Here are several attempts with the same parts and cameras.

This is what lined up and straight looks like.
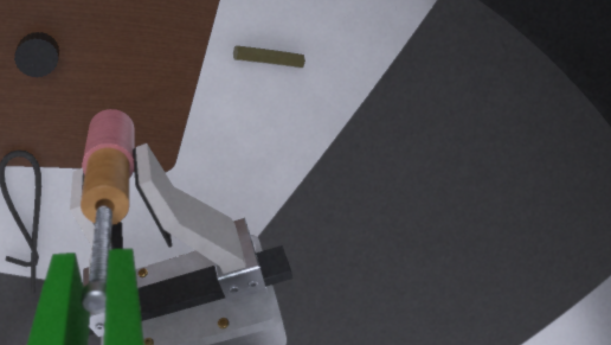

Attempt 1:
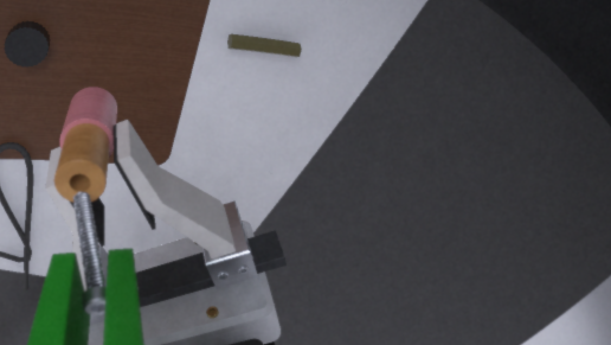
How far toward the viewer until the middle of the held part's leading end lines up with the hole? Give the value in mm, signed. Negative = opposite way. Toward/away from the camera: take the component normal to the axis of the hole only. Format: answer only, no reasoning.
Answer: 4.1
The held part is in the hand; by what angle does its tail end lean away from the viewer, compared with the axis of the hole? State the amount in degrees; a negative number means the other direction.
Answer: 11
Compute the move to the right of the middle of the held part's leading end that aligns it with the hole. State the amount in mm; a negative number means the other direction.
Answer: -1.1

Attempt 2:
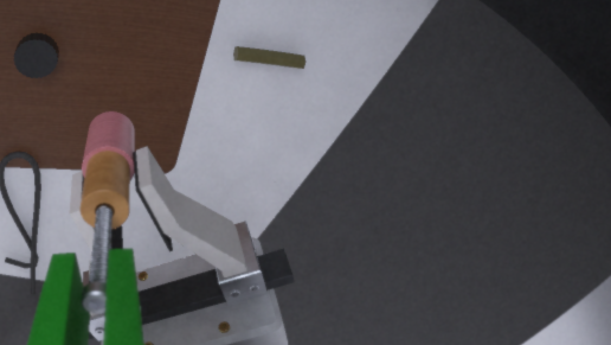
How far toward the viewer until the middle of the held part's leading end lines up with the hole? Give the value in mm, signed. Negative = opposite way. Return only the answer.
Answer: 0.1
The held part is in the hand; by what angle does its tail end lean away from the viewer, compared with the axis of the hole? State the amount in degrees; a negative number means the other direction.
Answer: 0
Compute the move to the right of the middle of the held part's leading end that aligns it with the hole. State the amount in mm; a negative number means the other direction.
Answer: 0.1

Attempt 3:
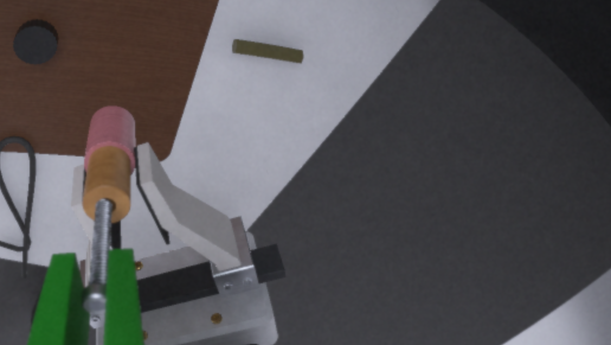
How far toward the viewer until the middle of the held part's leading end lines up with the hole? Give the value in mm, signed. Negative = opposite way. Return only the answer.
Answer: -4.1
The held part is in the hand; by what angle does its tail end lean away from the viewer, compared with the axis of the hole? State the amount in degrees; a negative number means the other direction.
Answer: 3
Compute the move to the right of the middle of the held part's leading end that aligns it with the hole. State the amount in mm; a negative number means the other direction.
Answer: 0.8
